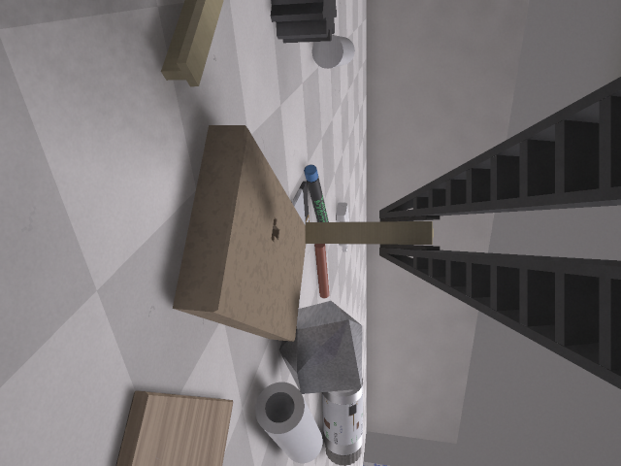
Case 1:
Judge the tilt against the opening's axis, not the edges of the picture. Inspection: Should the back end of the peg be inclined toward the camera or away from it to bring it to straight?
The back end should be inclined 7° away from the camera.

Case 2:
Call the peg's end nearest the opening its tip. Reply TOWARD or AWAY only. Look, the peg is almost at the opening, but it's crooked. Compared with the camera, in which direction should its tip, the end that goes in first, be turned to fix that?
TOWARD

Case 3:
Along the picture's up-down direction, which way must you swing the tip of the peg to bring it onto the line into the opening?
Upward

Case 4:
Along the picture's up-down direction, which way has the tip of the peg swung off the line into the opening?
Downward

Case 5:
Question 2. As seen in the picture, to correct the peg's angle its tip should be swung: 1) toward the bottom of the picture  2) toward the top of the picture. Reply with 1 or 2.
2

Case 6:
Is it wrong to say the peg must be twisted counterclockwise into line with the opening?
Yes

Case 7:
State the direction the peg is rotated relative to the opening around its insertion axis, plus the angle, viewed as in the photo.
counterclockwise, 18°

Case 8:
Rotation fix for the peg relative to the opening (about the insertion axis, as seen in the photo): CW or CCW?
CW
